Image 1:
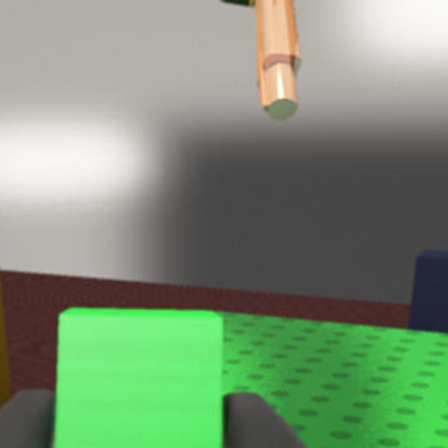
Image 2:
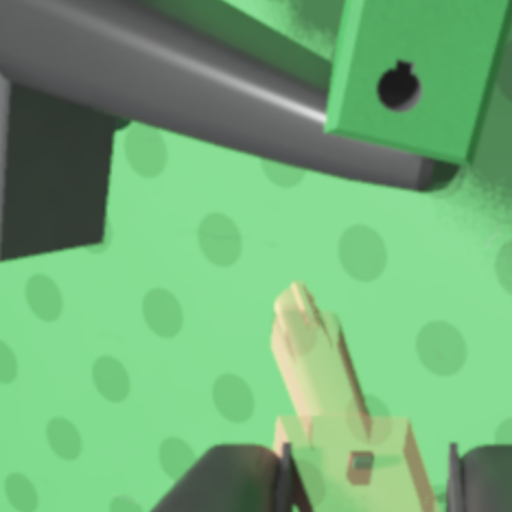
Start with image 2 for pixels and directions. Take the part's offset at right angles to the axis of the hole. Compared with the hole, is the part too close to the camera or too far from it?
Too far
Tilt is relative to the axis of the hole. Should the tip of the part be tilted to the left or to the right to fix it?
The tip should be tilted to the right.
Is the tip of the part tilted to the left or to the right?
The tip is tilted to the left.
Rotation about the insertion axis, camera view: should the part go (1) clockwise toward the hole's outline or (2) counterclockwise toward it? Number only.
1
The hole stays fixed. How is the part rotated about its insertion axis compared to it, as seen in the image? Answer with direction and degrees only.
counterclockwise 5 degrees
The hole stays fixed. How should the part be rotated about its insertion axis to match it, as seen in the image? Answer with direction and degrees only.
clockwise 5 degrees
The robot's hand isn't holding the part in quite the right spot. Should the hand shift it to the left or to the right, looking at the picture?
It should shift it to the right.
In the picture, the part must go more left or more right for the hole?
More right
